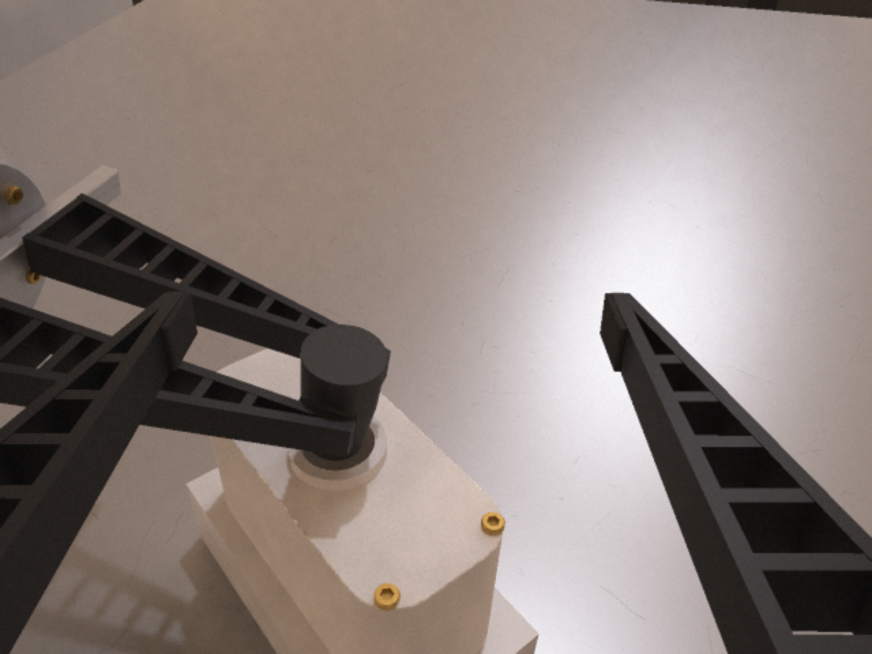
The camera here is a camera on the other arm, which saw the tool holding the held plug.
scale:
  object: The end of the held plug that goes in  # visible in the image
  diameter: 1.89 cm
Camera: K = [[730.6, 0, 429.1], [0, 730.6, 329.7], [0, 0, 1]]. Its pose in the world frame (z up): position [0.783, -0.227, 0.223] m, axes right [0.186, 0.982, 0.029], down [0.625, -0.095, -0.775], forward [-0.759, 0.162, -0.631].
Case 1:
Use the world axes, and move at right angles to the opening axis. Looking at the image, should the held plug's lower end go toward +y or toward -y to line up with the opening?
+y

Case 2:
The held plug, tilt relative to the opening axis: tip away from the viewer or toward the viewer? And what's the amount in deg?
Away, 4°

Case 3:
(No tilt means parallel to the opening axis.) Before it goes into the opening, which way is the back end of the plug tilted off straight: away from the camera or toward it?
The back end is tilted 4° toward the camera.

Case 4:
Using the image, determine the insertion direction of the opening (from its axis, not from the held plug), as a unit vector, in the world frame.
[0.00, 0.00, -1.00]

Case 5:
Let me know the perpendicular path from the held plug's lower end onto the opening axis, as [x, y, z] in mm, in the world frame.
[0.2, 0.8, 0.0]

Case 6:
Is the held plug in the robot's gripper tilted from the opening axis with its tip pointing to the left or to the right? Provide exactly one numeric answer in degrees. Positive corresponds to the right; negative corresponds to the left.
-7
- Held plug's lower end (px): [334, 438]
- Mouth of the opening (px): [337, 441]
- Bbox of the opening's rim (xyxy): [300, 414, 375, 470]
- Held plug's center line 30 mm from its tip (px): [344, 355]
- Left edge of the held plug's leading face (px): [305, 438]
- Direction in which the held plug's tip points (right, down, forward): [-0.16, 0.74, 0.66]
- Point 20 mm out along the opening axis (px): [333, 385]
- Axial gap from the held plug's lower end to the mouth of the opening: 1.2 mm
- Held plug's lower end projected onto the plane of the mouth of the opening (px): [334, 441]
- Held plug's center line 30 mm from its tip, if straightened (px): [327, 350]
